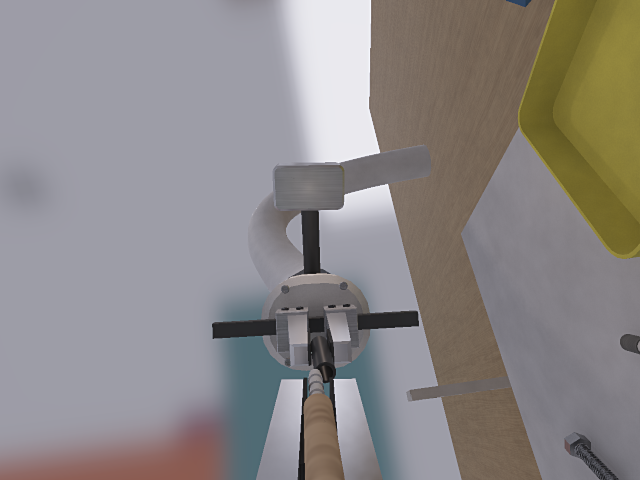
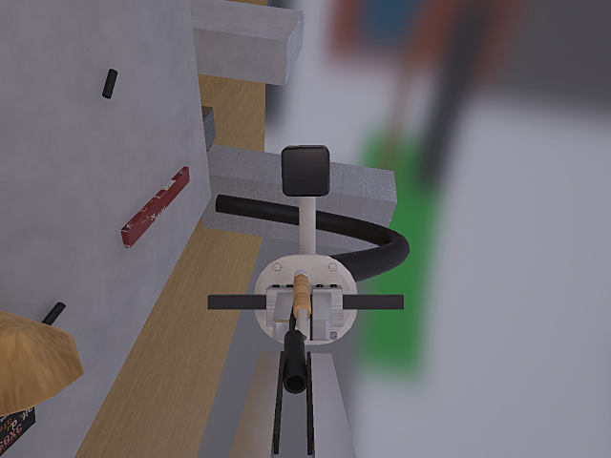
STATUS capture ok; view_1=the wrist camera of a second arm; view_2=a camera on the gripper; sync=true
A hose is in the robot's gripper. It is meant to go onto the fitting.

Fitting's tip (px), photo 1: (314, 374)
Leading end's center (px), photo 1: (325, 373)
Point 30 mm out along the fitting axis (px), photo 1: (311, 342)
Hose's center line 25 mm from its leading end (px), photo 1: (319, 346)
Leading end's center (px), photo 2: (294, 337)
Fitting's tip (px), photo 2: (303, 337)
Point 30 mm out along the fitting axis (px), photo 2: (305, 391)
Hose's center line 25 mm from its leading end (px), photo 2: (295, 380)
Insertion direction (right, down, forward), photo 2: [-0.03, -0.22, 0.98]
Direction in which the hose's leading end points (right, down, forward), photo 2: [-0.05, -0.22, 0.98]
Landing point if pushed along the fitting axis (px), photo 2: (294, 337)
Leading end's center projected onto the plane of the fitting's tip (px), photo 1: (325, 373)
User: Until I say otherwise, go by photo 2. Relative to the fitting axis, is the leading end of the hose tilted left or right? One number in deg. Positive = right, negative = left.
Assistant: -1
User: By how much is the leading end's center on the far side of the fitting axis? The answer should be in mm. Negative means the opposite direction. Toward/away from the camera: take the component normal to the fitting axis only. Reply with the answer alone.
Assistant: 0
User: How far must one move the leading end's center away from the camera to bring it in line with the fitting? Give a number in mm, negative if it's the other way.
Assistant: 0
